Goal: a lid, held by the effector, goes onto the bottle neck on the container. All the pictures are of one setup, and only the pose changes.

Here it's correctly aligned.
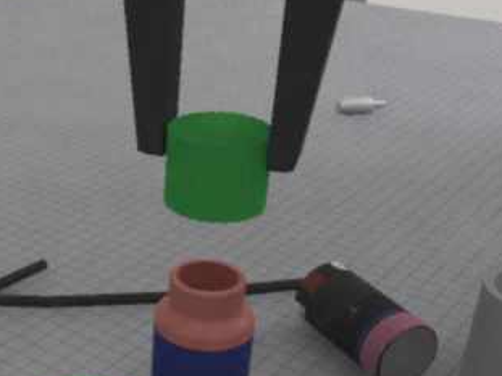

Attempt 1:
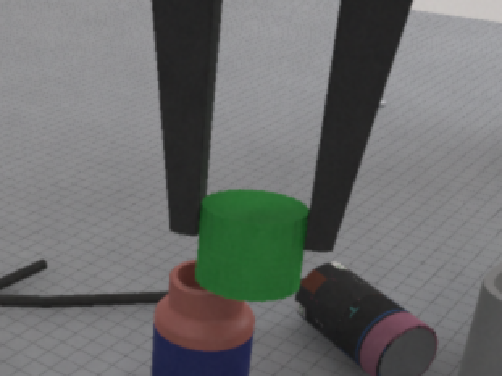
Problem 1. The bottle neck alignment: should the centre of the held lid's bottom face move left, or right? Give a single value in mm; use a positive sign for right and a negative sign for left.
-11.9

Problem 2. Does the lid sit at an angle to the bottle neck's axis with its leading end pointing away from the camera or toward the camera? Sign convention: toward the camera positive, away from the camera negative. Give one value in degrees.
5
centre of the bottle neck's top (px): (207, 276)
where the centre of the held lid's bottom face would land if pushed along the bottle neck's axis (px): (244, 301)
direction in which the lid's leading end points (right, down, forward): [-0.02, 0.91, 0.42]

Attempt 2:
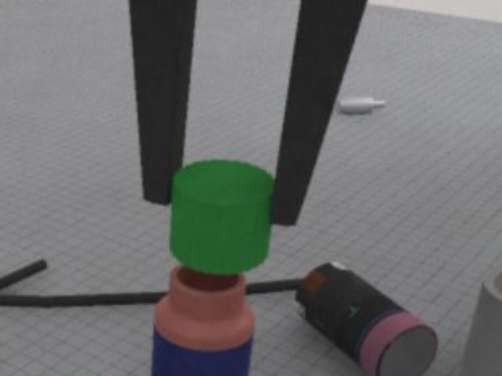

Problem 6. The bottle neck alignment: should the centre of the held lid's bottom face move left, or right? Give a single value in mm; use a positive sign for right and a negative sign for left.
-2.5

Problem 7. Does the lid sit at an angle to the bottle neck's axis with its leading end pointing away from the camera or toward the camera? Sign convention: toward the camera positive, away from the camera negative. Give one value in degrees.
-4
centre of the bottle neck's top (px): (207, 276)
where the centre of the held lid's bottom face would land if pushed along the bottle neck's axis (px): (215, 276)
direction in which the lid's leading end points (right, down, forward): [0.02, 0.83, 0.55]

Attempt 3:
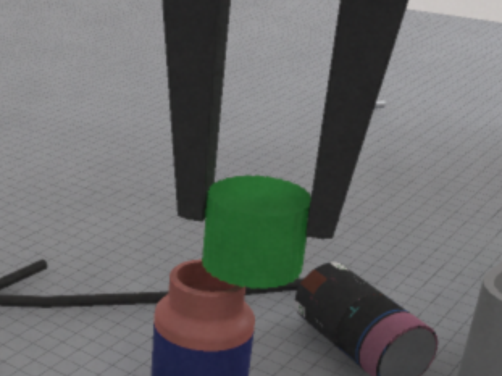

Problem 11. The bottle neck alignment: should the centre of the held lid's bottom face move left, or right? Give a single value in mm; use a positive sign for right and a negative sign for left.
-13.2

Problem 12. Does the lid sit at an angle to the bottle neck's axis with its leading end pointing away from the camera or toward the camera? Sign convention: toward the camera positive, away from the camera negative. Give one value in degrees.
0
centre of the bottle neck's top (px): (207, 276)
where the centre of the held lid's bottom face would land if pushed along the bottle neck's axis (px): (249, 282)
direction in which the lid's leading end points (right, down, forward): [0.00, 0.87, 0.49]

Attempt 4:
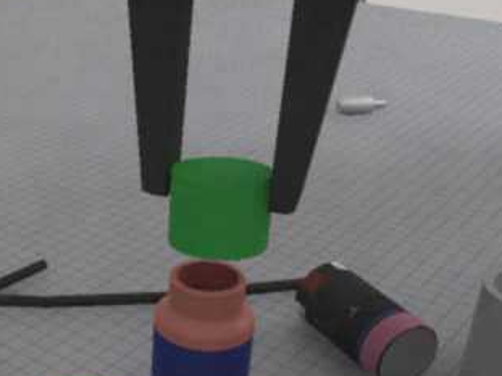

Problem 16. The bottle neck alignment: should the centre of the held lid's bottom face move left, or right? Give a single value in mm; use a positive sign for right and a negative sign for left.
-2.1

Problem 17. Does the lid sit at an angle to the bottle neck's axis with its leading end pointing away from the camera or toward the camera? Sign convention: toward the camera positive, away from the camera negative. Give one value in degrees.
6
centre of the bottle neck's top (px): (207, 276)
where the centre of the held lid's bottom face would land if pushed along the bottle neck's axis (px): (214, 277)
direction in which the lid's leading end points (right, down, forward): [0.00, 0.92, 0.40]
